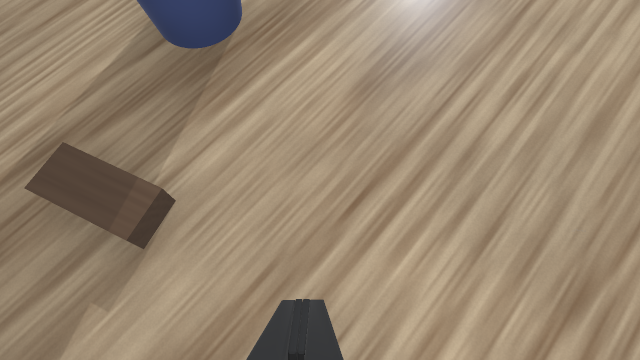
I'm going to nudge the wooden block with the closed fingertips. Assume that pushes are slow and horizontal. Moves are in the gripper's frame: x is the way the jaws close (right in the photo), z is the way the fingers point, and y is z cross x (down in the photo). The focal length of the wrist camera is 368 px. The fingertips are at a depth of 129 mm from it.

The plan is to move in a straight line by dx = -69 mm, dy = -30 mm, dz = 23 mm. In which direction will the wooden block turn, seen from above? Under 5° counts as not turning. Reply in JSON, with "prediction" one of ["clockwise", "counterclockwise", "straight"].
{"prediction": "straight"}
